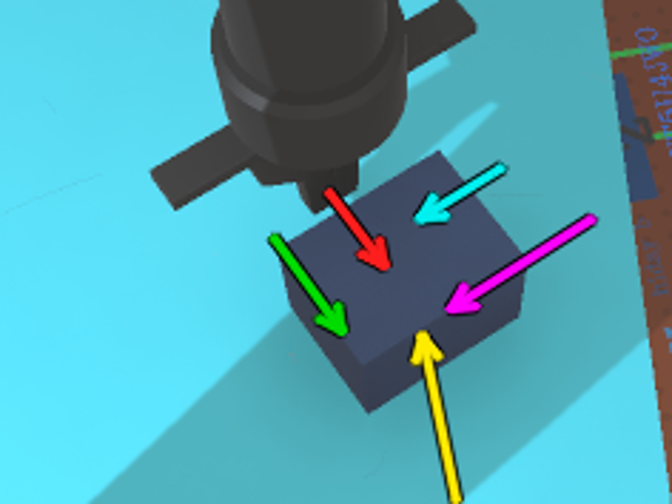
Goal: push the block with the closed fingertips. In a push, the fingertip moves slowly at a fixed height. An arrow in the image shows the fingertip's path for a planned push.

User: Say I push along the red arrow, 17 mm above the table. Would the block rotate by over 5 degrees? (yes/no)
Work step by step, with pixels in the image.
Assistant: The push goes from [329, 192] to [384, 265].
In the image, it goes mostly down.
The center of mass is at [403, 283]. Projected to the push's height, it's at [403, 290].
The push's line passes through the center of mass.
Pushing down, through the center of mass, slides it with almost no turn.
Answer: no
